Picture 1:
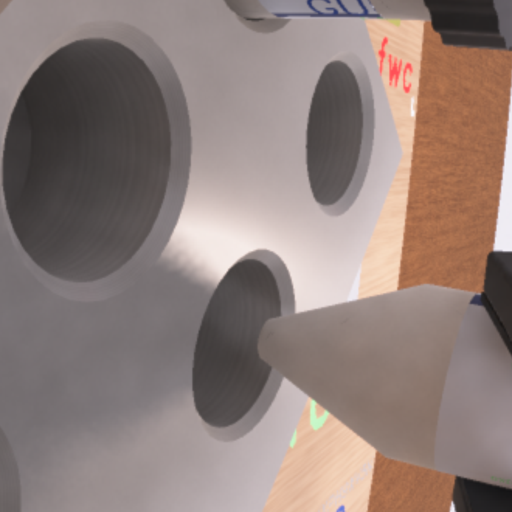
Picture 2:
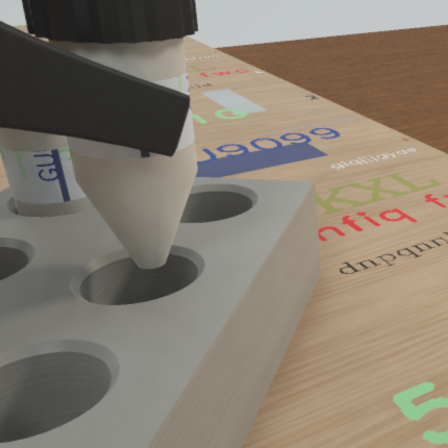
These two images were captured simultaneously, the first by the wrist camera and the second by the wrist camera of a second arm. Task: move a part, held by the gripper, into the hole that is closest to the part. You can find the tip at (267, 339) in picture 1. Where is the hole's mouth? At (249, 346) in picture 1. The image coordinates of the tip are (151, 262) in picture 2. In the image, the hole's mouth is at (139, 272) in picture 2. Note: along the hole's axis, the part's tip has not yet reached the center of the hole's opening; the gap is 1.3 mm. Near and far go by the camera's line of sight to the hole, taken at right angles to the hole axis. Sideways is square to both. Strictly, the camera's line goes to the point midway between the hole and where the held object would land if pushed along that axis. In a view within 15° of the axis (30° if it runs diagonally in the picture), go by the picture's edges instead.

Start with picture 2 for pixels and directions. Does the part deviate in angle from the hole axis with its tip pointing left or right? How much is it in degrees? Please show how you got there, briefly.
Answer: Tip at (151, 262)
50 mm back along its center line: (122, 71)
If it were straight, that would be at (113, 71)
The difference has a component of 9.3 px right
At about 4.7 px/mm, that's 9.3 / 4.7 = 2.0 mm
Its back end leans asin(2.0 / 50) = 2° that way, so its tip points left
Answer: left, 2 deg

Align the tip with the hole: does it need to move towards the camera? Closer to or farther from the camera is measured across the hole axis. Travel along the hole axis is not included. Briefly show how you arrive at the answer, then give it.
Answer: Picture 2: tip at (151, 262), hole at (139, 272)
Picture 1: tip at (267, 339), hole at (249, 346)
Let g be the gap along the axis, d the offset away from picture 2's camera, and s the offset to the right in picture 2
s ≈ 3.4 mm
In picture 2 it looks 1.8 mm out along the axis: 0.89 g + 0.45 d = 1.8
In picture 1 it looks -2.0 mm across the axis (down is positive): -0.99 d - 0.16 s = -2.0
Solving: g = 1.3 mm, d = 1.5 mm
Answer: yes
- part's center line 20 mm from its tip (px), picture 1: (379, 364)
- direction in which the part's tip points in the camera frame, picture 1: [-0.90, -0.17, 0.40]
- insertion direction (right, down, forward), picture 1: [-0.88, -0.17, 0.44]
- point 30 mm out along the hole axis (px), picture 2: (116, 163)
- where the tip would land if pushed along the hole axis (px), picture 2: (152, 267)
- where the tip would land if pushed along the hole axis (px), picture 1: (260, 337)

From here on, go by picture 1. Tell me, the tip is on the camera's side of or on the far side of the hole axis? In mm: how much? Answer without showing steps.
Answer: far side, 3.2 mm

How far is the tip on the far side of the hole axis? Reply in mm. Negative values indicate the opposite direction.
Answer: +3.2
